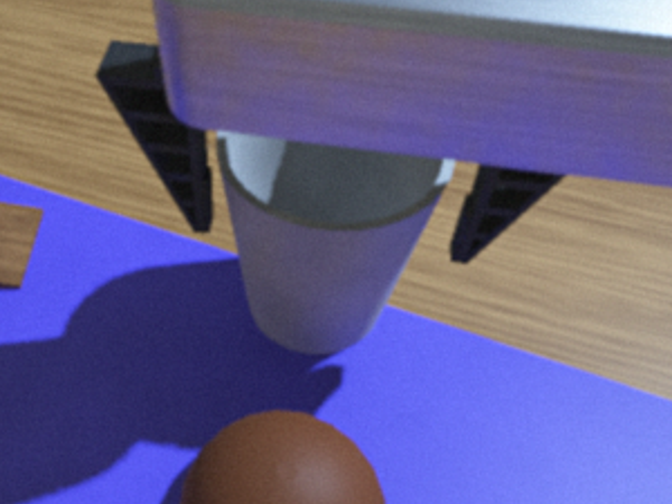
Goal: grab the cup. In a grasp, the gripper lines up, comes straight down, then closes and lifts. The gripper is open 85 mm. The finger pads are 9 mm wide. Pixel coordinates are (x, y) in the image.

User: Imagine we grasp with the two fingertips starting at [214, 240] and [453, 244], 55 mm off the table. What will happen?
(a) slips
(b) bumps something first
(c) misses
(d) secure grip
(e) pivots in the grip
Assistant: d
